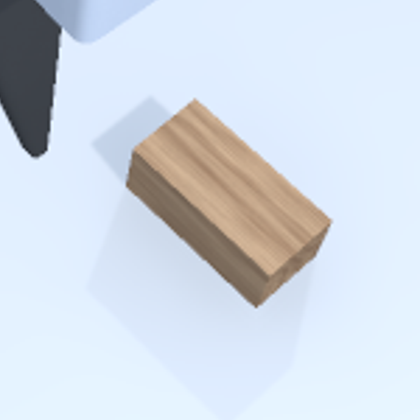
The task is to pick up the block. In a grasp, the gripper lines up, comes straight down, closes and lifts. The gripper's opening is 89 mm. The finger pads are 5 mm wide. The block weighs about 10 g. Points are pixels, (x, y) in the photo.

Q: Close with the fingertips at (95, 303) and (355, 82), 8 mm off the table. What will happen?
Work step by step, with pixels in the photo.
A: Way in: clear.
The fingers overlap it by 11 mm from their tips.
Width at the pads: 20 mm
Once gripped, the pads press on it head-on.
Weight: about 10 g
Center of mass: (225, 202), 2 mm horizontally from the middle of where it's gripped
The pads can hold that.
Answer: It's held firmly, and lifts cleanly.
